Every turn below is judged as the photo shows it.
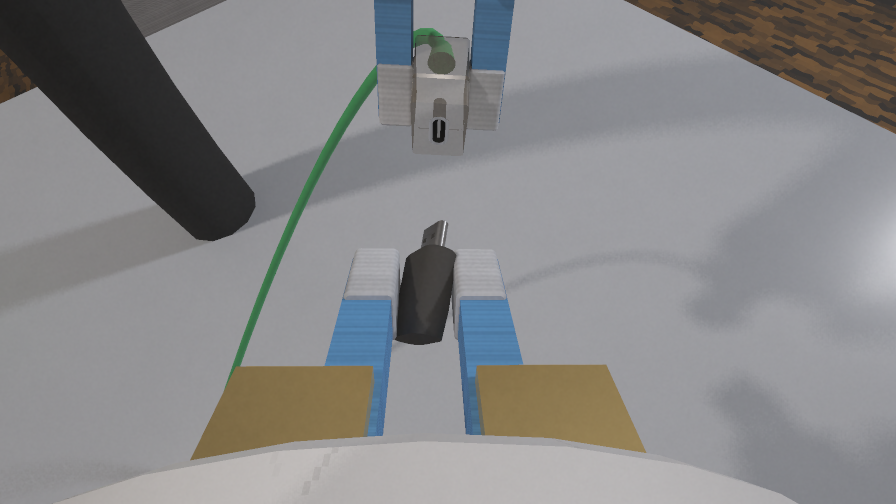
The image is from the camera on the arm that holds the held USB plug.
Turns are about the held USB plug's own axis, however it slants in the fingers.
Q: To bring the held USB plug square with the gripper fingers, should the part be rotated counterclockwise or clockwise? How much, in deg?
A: counterclockwise, 29°
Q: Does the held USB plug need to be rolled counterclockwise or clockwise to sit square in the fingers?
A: counterclockwise
